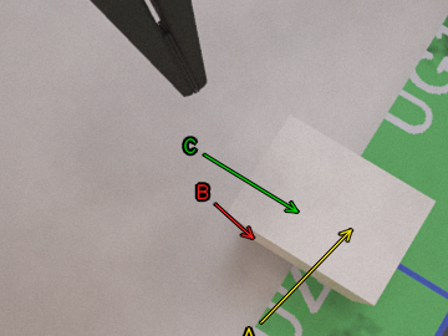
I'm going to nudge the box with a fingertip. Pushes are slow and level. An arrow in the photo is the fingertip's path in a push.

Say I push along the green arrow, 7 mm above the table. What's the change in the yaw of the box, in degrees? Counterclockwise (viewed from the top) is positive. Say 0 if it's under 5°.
0
